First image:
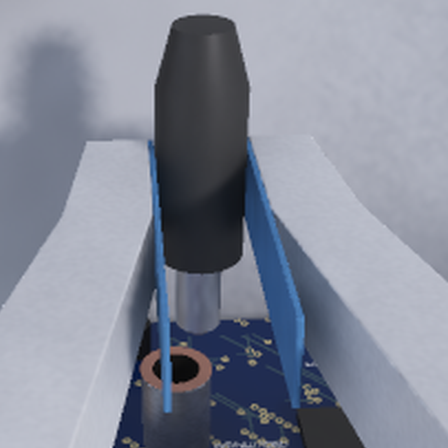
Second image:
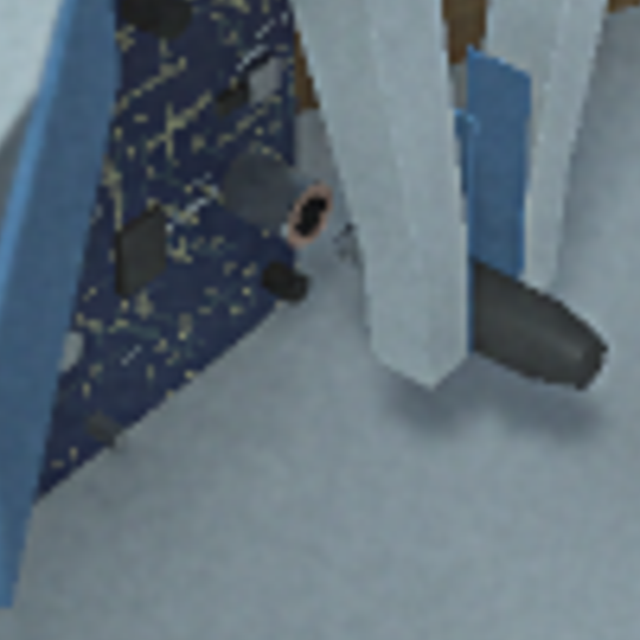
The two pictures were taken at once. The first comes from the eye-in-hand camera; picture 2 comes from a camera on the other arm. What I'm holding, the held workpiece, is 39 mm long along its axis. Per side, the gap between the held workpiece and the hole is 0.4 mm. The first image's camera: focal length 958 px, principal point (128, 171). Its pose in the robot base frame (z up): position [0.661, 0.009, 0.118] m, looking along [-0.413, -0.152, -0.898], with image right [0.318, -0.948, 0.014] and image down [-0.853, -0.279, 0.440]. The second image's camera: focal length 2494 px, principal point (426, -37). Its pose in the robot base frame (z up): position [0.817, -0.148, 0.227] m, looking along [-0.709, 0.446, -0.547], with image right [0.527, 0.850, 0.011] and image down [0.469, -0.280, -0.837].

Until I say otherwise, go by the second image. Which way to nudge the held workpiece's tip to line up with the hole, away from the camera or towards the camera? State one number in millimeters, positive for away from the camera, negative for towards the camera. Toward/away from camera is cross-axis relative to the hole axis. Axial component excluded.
+3.3
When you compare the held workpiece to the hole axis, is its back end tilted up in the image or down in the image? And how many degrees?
0°
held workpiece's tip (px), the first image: (197, 325)
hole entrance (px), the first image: (176, 368)
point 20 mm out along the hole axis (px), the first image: (174, 235)
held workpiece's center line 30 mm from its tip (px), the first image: (201, 104)
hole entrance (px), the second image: (310, 215)
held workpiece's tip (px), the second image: (345, 238)
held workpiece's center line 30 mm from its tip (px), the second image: (530, 333)
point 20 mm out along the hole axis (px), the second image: (429, 276)
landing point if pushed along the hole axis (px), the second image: (297, 213)
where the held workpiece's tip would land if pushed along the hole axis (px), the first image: (197, 377)
